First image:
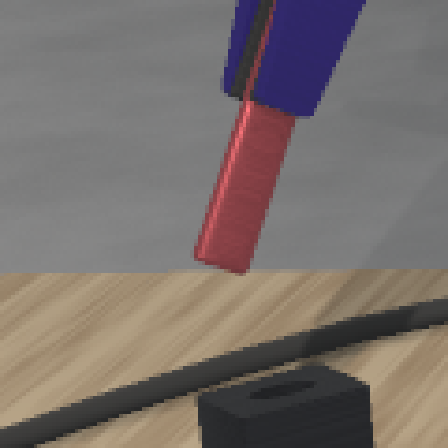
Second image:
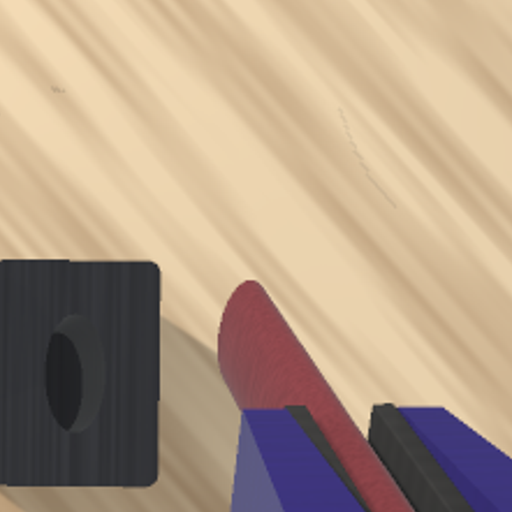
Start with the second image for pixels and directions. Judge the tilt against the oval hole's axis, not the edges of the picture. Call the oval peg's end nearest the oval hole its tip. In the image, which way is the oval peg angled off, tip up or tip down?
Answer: Tip up
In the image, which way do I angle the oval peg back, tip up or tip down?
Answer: Tip down
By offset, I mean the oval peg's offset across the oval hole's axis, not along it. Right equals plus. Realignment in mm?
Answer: -15 mm
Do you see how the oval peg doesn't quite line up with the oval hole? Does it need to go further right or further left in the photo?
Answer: It needs to go further left.
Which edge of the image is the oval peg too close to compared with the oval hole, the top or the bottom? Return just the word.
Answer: top
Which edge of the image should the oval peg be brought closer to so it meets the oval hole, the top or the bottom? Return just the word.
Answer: bottom
